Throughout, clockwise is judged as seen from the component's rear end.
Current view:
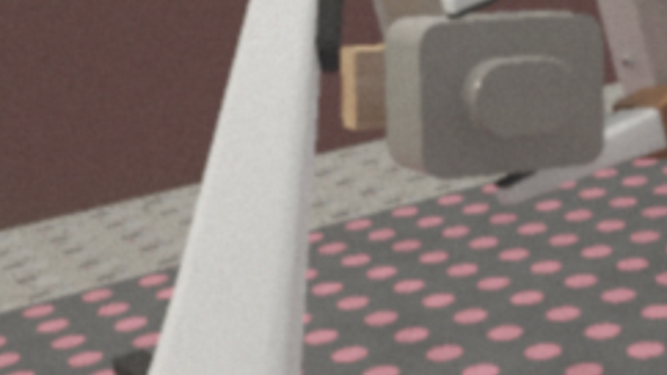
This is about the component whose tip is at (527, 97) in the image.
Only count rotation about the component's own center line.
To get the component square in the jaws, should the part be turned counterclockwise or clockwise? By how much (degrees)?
clockwise, 15.2°
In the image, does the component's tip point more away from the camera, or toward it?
toward
